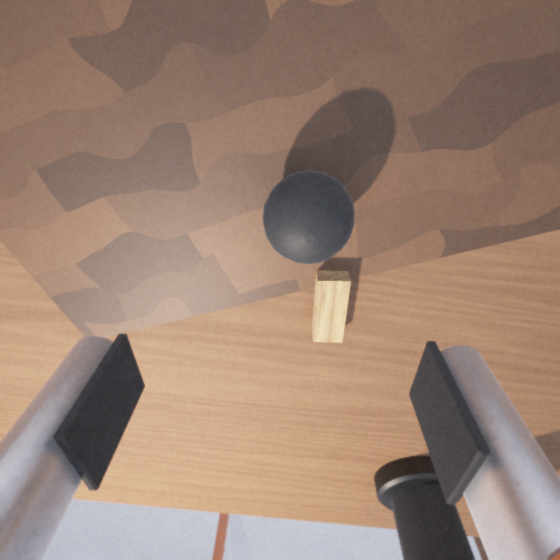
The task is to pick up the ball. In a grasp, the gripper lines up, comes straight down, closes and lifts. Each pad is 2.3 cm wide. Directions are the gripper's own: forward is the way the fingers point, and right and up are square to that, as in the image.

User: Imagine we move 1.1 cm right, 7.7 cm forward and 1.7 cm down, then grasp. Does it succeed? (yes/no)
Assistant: no

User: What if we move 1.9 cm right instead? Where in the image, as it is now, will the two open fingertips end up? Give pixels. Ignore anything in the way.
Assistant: (201, 362) and (484, 370)

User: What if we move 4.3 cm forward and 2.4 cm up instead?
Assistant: (167, 225) and (395, 229)

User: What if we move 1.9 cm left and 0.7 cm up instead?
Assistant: (66, 343) and (353, 350)

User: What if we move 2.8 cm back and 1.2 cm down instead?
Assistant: (103, 482) and (441, 495)

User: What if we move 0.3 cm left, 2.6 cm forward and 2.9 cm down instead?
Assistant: (171, 360) and (372, 365)

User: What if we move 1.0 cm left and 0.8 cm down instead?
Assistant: (113, 376) and (379, 384)

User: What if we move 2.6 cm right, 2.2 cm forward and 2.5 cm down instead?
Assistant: (239, 362) and (451, 368)
